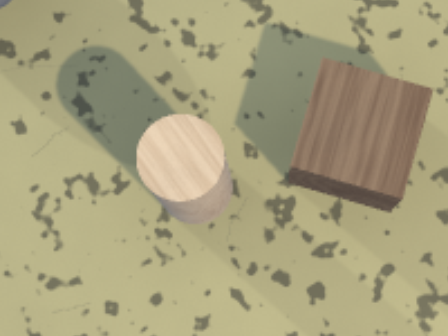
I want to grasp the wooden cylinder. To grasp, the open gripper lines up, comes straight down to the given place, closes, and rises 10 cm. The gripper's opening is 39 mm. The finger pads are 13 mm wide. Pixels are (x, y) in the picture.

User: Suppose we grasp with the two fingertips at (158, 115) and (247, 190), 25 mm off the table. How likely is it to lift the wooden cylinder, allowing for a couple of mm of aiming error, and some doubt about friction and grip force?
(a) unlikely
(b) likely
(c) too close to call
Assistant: b
